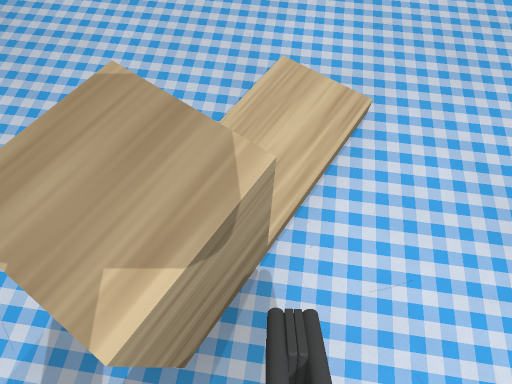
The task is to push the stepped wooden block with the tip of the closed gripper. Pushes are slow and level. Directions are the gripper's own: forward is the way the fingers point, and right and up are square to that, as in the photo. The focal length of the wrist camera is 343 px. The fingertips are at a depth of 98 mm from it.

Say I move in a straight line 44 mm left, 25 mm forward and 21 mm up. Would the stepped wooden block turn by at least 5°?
Yes

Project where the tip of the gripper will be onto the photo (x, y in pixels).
(158, 223)
